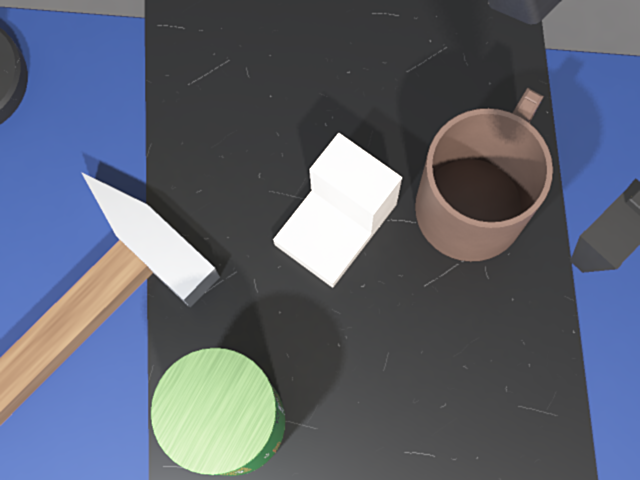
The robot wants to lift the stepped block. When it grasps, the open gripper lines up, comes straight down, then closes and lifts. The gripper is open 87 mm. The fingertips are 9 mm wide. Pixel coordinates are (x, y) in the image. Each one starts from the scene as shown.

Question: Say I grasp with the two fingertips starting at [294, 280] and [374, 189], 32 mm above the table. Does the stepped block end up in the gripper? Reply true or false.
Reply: false

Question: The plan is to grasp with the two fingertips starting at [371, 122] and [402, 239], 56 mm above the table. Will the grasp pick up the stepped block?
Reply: No.

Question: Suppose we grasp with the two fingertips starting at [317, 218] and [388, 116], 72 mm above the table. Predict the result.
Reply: The fingers miss it, and close on air.

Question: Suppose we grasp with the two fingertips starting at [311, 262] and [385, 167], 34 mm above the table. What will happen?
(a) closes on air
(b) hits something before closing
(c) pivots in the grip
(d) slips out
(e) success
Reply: e

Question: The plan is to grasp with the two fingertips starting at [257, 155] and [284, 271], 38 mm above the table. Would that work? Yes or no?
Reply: No

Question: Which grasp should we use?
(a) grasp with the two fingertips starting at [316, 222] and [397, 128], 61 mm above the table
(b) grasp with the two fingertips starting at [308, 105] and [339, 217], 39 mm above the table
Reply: (a)

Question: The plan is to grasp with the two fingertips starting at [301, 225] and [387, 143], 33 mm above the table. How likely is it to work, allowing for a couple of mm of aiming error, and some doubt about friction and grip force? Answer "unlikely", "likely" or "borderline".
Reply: likely

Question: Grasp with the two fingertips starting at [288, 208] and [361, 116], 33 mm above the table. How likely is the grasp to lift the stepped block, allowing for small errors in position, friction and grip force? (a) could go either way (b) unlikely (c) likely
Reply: a
